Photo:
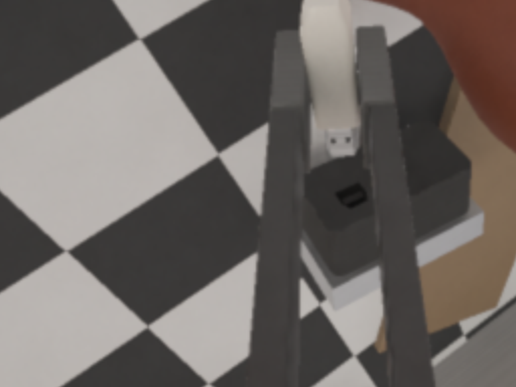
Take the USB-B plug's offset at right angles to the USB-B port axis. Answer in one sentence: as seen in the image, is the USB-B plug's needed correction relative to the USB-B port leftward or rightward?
Its needed correction is rightward.
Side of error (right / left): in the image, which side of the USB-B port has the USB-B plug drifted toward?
Left
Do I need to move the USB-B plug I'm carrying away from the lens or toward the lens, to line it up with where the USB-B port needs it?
I need to move it away from the lens.
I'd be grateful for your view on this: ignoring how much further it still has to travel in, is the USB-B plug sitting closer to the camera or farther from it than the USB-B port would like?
closer
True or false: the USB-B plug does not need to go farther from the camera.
False
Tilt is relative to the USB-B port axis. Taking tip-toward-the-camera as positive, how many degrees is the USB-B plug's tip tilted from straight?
-3 degrees
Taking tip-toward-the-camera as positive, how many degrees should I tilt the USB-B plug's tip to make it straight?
3 degrees
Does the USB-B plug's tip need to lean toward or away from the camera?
It needs to lean toward the camera.
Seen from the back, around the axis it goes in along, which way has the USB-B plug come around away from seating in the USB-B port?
Clockwise
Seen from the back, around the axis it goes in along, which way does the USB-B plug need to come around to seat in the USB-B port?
Counterclockwise
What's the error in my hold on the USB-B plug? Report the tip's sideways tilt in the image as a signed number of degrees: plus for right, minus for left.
2°
